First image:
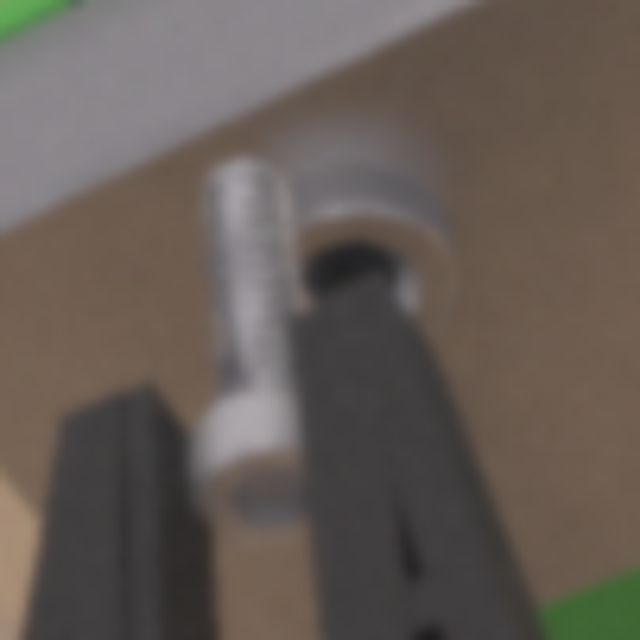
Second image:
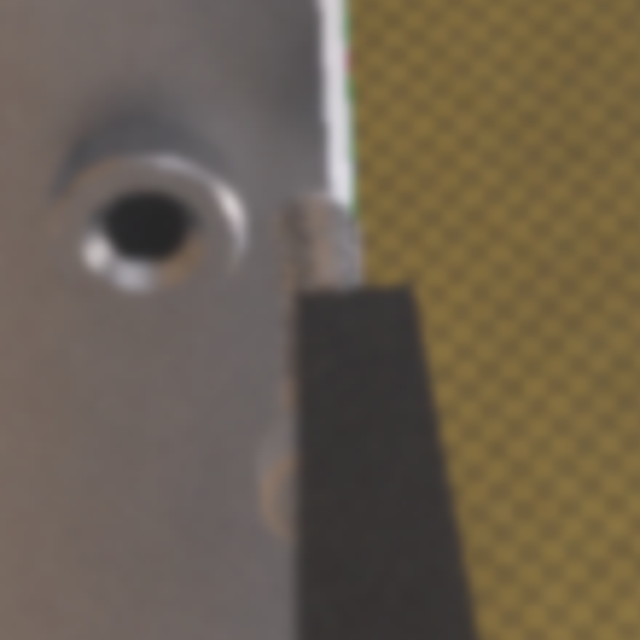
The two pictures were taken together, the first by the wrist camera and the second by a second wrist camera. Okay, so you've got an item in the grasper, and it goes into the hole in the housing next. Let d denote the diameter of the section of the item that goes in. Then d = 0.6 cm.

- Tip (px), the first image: [245, 195]
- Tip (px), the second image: [315, 224]
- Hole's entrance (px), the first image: [353, 291]
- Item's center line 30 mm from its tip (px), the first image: [271, 495]
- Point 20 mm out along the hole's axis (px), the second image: [142, 413]
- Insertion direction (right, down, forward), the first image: [0.00, -0.67, 0.74]
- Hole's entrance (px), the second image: [145, 239]
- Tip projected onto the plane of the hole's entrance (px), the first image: [243, 176]
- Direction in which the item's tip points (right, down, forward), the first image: [0.00, -0.67, 0.74]
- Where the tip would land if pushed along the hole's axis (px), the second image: [314, 207]
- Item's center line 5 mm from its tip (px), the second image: [318, 265]
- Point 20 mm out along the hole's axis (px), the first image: [378, 482]
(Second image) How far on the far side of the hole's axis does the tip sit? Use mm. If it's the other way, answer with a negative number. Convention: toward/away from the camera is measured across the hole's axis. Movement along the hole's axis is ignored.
-2.5
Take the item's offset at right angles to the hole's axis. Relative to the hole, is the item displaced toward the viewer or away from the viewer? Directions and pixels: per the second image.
Toward the viewer
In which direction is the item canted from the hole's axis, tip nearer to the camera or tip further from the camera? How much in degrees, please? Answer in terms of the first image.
0 degrees
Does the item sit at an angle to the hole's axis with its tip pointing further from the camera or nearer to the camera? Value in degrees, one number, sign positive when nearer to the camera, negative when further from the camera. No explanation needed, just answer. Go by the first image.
0
